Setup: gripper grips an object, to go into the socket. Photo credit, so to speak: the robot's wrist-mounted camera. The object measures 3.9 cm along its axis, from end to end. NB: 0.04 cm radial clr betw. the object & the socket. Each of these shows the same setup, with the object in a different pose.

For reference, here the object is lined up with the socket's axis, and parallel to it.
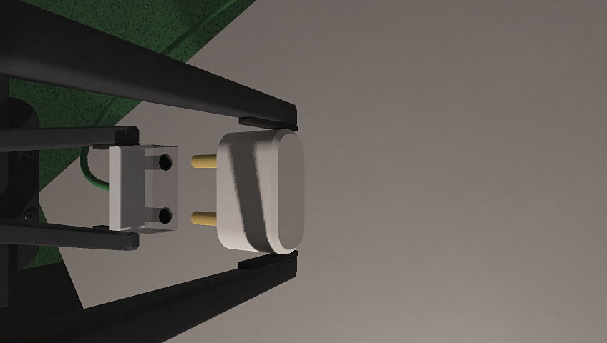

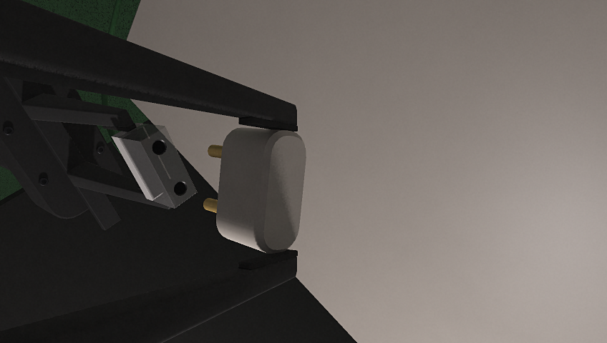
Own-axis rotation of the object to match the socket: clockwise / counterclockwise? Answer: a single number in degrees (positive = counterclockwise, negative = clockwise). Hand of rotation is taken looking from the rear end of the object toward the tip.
34

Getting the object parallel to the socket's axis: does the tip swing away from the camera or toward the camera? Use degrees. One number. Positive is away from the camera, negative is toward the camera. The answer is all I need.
-1

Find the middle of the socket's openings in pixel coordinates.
(170, 168)

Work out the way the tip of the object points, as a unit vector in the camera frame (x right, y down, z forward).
[-0.72, -0.12, 0.69]

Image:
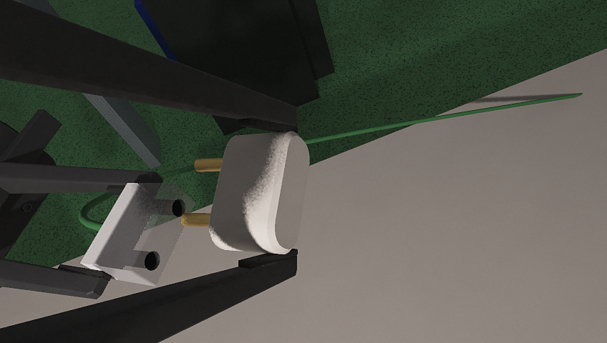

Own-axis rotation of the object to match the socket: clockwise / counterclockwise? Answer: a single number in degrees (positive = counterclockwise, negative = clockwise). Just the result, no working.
-14

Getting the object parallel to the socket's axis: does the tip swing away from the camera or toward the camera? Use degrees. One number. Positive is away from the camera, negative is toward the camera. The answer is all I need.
2

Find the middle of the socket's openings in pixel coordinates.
(166, 233)

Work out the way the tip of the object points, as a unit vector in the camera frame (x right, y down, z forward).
[-0.89, 0.02, 0.46]

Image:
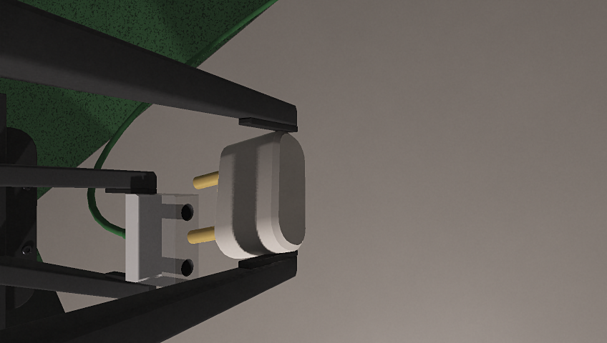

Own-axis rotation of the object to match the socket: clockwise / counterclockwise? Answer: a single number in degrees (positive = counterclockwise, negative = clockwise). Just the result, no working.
20

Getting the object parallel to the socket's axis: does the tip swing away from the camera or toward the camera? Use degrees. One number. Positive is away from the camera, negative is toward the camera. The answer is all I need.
-2

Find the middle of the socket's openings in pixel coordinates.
(187, 239)

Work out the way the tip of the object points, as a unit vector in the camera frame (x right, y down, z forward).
[-0.86, 0.20, 0.47]

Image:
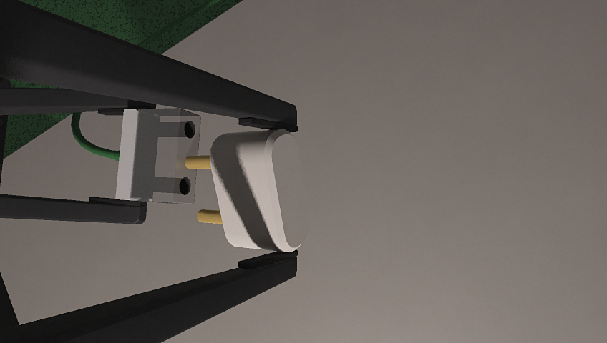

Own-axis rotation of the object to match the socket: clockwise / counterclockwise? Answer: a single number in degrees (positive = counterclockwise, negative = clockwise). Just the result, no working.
-22

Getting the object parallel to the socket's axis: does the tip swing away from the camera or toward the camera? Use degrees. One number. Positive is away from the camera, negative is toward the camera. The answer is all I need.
-9

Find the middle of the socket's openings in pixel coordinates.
(187, 157)

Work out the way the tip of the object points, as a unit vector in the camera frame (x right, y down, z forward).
[-0.86, 0.00, 0.51]

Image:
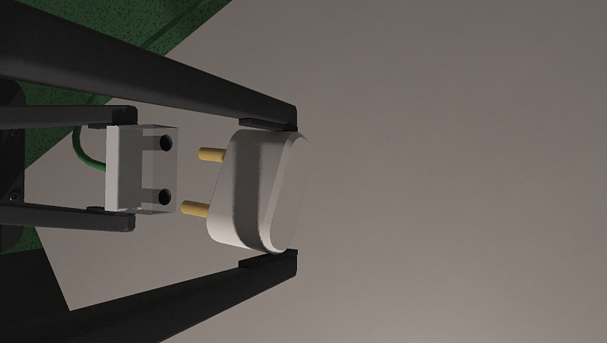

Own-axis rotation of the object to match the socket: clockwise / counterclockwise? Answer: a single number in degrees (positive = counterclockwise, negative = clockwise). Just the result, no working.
19

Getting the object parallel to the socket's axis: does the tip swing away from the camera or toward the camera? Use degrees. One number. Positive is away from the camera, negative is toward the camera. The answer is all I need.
-1

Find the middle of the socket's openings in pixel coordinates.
(165, 169)

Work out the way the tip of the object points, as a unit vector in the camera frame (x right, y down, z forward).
[-0.87, -0.10, 0.48]

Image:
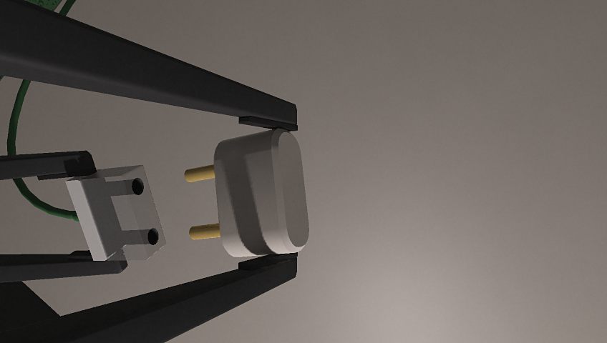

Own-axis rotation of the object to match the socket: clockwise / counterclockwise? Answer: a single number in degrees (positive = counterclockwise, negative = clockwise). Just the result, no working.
23

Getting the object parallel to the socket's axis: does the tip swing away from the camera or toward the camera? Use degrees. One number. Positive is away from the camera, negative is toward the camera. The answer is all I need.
-7

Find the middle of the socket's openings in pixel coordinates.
(145, 211)

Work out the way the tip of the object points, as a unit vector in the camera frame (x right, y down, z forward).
[-0.89, 0.14, 0.43]

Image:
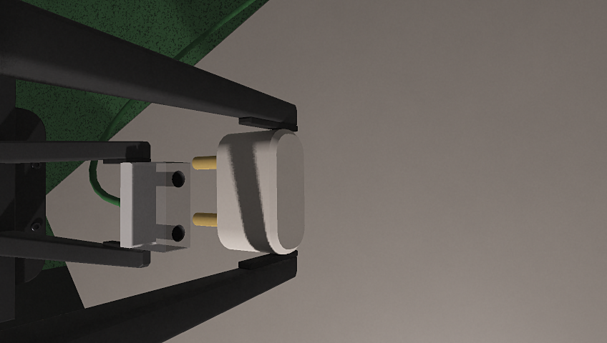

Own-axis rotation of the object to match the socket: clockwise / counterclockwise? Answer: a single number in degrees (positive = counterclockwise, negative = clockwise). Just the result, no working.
0

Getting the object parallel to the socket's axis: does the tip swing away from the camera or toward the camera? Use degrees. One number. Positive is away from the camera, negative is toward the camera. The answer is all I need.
-1

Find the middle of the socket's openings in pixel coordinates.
(178, 206)

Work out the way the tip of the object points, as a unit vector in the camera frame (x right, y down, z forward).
[-0.85, 0.02, 0.53]
